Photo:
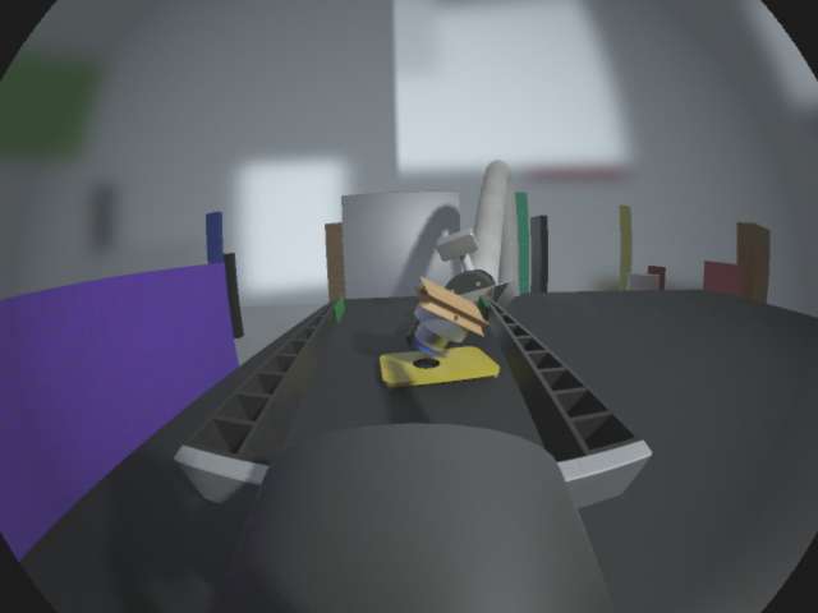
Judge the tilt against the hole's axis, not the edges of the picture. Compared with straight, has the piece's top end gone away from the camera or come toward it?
Toward

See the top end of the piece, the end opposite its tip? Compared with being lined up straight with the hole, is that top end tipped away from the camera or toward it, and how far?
Toward the camera, 7 degrees.

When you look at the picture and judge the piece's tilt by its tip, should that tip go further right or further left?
The tip should go further right.
